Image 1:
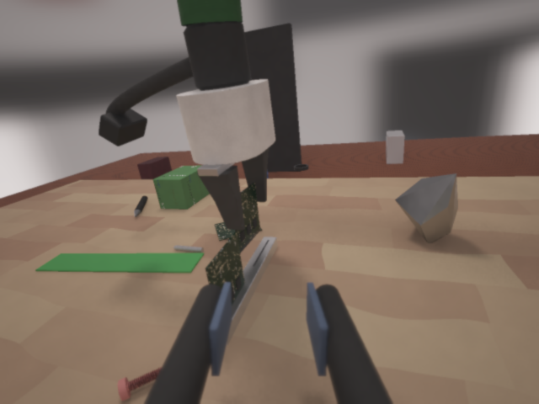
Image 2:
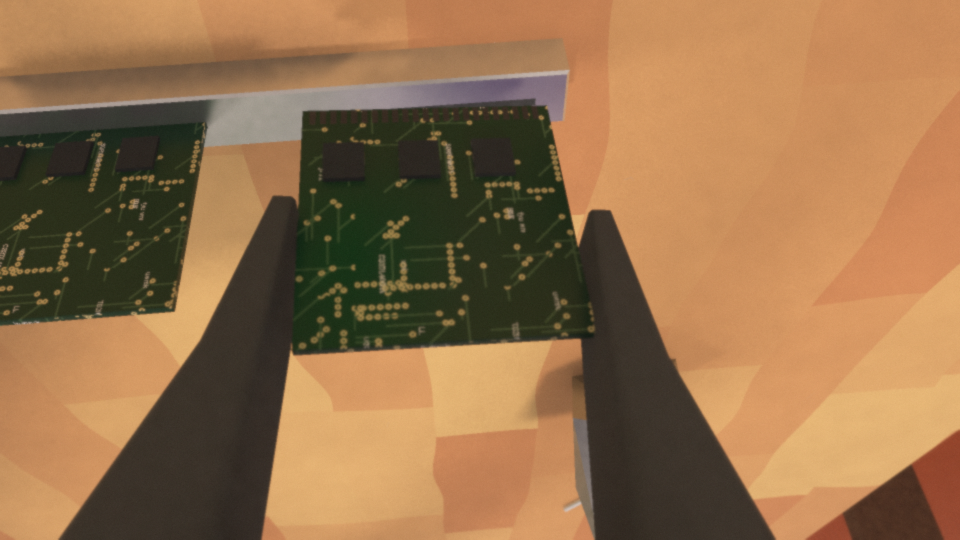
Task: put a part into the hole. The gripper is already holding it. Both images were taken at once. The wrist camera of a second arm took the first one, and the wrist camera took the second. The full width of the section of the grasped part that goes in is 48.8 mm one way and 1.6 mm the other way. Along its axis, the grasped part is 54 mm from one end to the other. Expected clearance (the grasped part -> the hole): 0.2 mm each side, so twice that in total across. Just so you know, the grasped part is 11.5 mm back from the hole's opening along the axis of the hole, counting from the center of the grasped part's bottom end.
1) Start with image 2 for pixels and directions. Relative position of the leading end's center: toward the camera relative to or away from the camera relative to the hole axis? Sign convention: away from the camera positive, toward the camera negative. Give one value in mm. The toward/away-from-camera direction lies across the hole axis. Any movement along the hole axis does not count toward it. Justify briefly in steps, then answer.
Image 2: leading end at (426, 110), hole at (425, 109)
Image 1: leading end at (250, 241), hole at (261, 252)
Let g be the gap along the axis, d the offset away from image 2's camera, and s the offset to the right in image 2
s ≈ 0.4 mm
In image 2 it looks 0.1 mm out along the axis: 0.68 g + 0.73 d = 0.1
In image 1 it looks 12.2 mm out along the axis: 0.86 g - 0.21 d + 0.47 s = 12.2
Solving: g = 11.4 mm, d = -10.5 mm
So: -10.5
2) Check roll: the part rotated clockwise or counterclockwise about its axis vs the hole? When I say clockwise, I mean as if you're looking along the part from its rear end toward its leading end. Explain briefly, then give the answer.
Across its leading end, its midline runs from (305, 113) to (543, 107)
Matched to the hole, that would run from (307, 120) to (544, 100)
So it's rolled about 5° clockwise
So: Clockwise
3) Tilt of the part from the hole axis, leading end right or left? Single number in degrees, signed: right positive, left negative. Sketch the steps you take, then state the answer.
Leading end at (426, 110)
50 mm back along its center line: (446, 325)
If it were straight, that would be at (440, 324)
The difference has a component of 5.6 px right
At about 6.16 px/mm, that's 5.6 / 6.16 = 0.9 mm
Its rear end leans asin(0.9 / 50) = 1° that way, so its leading end points left
So: -1
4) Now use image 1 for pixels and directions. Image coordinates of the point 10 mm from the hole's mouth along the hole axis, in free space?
(260, 243)
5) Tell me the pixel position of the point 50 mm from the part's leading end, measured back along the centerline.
(244, 193)
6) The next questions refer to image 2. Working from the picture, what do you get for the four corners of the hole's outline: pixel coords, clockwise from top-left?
(313, 114), (535, 98), (534, 105), (315, 120)
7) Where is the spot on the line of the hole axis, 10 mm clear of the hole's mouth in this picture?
(427, 142)
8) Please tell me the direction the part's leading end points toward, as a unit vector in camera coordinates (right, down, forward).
[-0.10, -0.82, 0.56]
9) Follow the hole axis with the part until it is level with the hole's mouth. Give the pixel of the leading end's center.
(424, 72)
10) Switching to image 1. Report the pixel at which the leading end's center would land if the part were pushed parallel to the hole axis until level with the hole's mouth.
(252, 251)
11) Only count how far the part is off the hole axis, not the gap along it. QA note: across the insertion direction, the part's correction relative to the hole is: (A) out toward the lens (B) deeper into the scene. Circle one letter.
A
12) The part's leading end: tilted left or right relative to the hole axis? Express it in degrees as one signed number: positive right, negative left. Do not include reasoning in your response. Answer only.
-1
